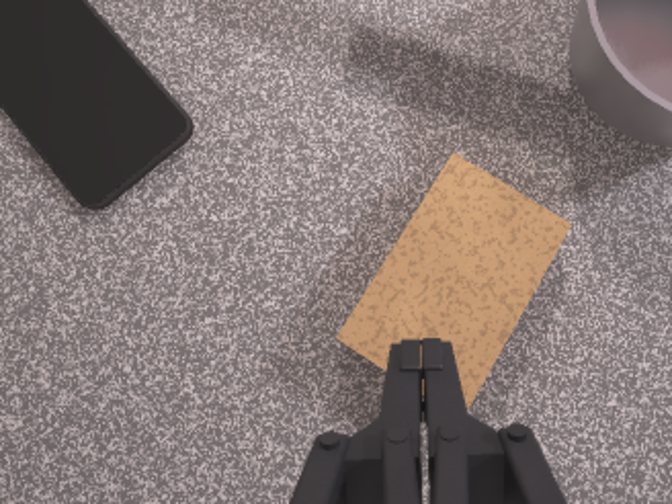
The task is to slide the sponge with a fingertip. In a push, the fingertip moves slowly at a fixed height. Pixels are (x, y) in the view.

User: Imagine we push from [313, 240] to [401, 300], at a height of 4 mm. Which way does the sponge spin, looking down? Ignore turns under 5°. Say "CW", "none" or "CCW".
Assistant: CCW

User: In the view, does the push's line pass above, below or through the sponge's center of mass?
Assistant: Below it

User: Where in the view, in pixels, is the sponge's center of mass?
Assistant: [455, 280]

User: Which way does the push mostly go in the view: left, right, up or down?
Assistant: right
